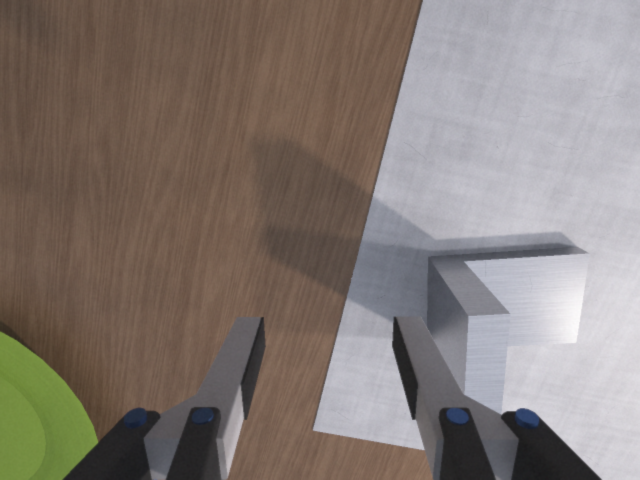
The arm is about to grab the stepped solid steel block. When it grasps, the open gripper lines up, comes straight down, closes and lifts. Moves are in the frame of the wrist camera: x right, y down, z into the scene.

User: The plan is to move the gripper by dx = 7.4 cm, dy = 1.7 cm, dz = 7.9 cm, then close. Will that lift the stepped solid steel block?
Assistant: Yes.

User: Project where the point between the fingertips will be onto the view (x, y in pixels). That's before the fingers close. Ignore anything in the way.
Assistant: [460, 328]

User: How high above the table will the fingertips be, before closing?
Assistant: 3.3 cm
